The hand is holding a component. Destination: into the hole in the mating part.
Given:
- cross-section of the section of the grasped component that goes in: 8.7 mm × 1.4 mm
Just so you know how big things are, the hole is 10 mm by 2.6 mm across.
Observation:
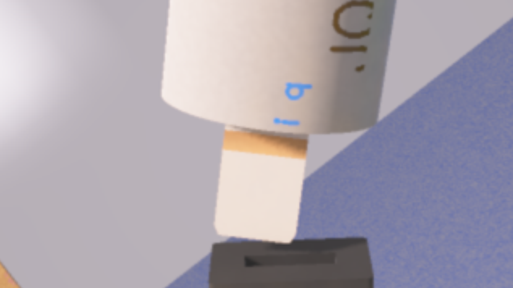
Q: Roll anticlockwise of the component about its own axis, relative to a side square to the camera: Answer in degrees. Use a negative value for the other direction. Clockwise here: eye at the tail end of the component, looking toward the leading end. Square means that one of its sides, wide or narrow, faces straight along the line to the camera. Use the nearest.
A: 0
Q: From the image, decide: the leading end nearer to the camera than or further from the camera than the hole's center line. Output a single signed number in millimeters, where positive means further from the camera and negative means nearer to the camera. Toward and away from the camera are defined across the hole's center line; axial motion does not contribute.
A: 0.7
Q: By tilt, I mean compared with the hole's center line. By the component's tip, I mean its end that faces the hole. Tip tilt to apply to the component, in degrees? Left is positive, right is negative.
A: -9°
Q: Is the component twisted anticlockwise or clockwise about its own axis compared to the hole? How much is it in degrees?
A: 2 degrees clockwise
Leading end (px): x=254, y=236
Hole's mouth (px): x=290, y=259
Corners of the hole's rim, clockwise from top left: x=244, y=256, x=335, y=252, x=336, y=263, x=244, y=266
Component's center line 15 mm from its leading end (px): x=270, y=105
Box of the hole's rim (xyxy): [244, 252, 336, 266]
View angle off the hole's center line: 63 degrees
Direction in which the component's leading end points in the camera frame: [-0.12, 0.94, 0.32]
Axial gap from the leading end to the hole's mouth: 2.6 mm
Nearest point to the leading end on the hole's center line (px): x=289, y=237
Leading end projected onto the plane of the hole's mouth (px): x=255, y=258
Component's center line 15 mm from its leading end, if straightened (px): x=247, y=105
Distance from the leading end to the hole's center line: 3.9 mm
